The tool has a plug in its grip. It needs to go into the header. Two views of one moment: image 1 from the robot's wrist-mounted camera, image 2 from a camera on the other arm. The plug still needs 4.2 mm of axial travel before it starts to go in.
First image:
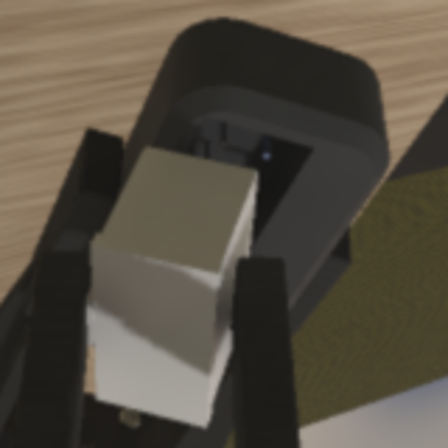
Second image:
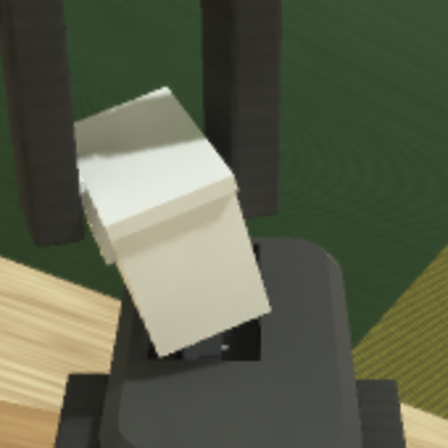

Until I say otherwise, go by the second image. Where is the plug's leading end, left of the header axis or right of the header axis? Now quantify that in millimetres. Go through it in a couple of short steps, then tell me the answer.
Leading end at (186, 281), header at (203, 296)
Gap along the axis ≈ 4.2 mm
Pushed straight in, it lands at (186, 308)
Its miss has a component of 17.1 px left
Scale that way ≈ 7.52 px/mm
Offset = 17.1 / 7.52 = 2.3 mm
Final answer: 2.3 mm left
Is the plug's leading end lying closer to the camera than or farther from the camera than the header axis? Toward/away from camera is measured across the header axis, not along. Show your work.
The second image: leading end at (186, 281), header at (203, 296)
The first image: leading end at (197, 234), header at (219, 202)
Let g be the gap along the axis, d the offset away from the second image's camera, and s the offset to the right in the second image
s ≈ -2.3 mm
In the second image it looks 1.9 mm out along the axis: 0.82 g + 0.57 d + 0.01 s = 1.9
In the first image it looks 4.2 mm out along the axis: 0.72 g - 0.65 d + 0.22 s = 4.2
Solving: g = 4.2 mm, d = -2.6 mm
Final answer: Closer
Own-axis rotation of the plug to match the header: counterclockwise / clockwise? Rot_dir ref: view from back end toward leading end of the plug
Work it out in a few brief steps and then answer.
Across its leading end, its midline runs from (134, 303) to (237, 260)
Matched to the header, that would run from (133, 293) to (240, 270)
So it's rolled about 19° counterclockwise
Final answer: Clockwise
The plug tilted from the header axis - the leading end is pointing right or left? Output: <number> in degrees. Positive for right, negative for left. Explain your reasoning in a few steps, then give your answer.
Leading end at (186, 281)
10 mm back along its center line: (163, 217)
If it were straight, that would be at (185, 214)
The difference has a component of 22.3 px left
At about 8.09 px/mm, that's 22.3 / 8.09 = 2.8 mm
Its back end leans asin(2.8 / 10) = 16° that way, so its leading end points right
Final answer: 16
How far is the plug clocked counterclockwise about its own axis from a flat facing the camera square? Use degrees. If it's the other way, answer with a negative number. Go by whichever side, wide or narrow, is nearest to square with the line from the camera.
5
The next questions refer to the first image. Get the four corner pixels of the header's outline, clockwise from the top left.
(203, 116), (314, 148), (233, 277), (134, 252)
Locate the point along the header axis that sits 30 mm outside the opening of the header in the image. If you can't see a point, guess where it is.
(220, 389)
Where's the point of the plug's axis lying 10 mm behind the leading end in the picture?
(175, 286)
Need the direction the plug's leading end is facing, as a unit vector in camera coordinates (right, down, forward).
[0.28, -0.67, 0.69]
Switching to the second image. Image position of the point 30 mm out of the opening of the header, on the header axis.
(203, 84)
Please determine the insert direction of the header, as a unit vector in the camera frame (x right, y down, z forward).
[-0.02, 0.78, 0.62]
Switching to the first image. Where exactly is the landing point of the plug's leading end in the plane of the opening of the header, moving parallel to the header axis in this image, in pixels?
(197, 211)
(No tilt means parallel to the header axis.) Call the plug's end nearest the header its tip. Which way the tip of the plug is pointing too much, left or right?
It points too much to the right.
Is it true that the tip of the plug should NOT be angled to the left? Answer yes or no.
no
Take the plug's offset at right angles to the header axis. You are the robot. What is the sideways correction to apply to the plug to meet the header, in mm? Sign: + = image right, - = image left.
+3.0 mm
